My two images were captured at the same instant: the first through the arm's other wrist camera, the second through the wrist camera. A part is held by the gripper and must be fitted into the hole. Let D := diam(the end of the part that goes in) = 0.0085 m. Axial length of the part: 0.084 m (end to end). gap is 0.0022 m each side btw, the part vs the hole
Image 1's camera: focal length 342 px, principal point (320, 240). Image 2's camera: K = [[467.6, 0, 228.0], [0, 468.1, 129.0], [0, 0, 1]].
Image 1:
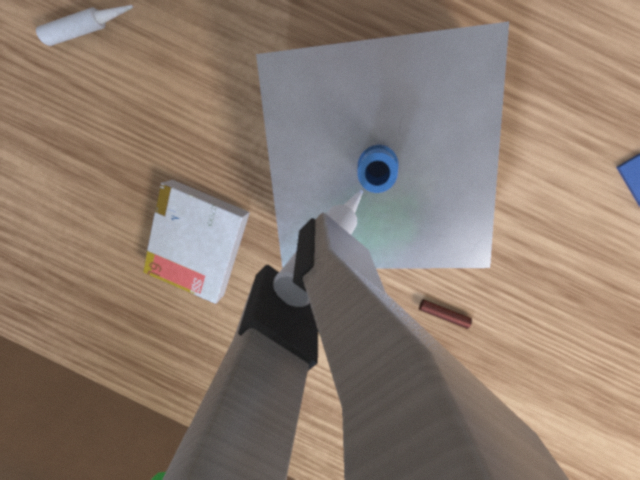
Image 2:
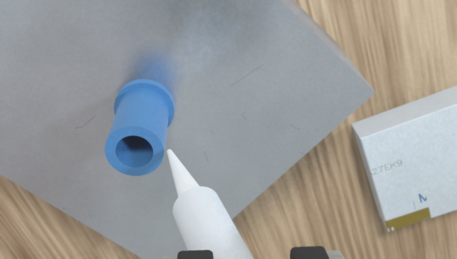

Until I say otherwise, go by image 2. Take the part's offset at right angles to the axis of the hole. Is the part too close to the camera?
Yes.

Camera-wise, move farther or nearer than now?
Farther

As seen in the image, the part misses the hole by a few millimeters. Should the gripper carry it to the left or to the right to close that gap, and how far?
To the left, 12 mm

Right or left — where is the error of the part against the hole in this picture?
Right

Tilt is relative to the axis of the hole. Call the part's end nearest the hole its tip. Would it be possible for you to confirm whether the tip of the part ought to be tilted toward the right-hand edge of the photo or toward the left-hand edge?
It ought to be tilted toward the right-hand edge.

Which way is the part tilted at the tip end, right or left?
Left
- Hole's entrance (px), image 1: (377, 173)
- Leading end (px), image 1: (361, 191)
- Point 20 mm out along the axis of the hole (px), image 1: (377, 179)
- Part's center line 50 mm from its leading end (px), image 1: (327, 239)
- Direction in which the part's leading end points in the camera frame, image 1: [0.36, -0.49, 0.79]
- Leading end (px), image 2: (169, 151)
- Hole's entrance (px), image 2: (134, 151)
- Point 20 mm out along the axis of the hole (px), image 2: (126, 186)
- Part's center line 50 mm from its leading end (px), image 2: (217, 249)
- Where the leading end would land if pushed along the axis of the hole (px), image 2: (169, 149)
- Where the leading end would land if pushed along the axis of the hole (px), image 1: (361, 191)

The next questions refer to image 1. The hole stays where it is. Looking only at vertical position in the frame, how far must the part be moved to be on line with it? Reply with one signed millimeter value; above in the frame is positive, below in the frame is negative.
+9 mm

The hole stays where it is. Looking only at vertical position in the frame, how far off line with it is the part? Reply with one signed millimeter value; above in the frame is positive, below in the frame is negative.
-9 mm
